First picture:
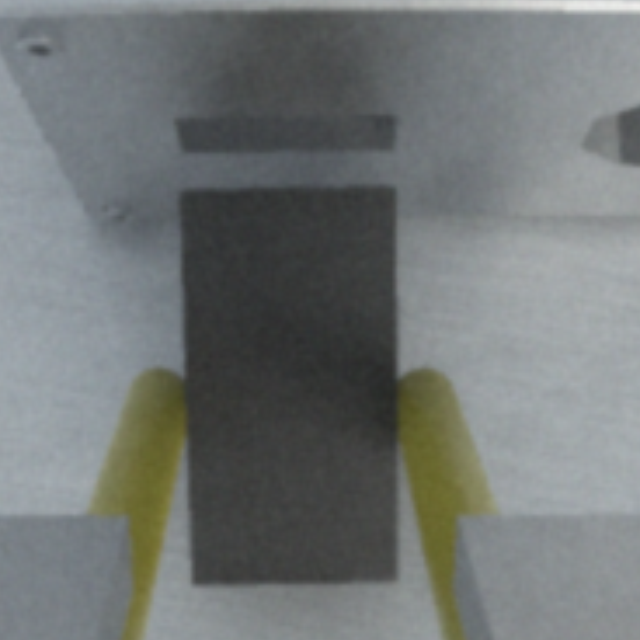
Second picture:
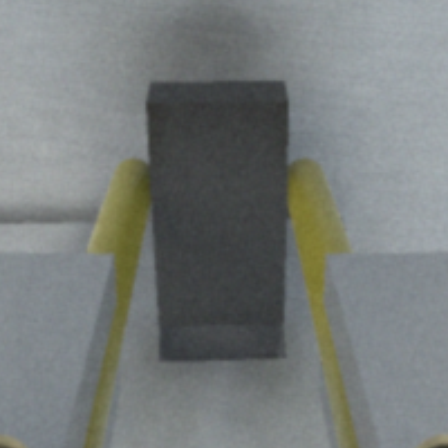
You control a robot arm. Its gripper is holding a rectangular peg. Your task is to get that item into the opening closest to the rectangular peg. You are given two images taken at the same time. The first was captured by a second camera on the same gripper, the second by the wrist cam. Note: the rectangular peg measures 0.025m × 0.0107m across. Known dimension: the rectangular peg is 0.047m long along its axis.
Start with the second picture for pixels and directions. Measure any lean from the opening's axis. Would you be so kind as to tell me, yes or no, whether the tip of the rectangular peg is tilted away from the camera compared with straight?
No
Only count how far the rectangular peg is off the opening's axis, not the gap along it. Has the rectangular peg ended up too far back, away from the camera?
Yes
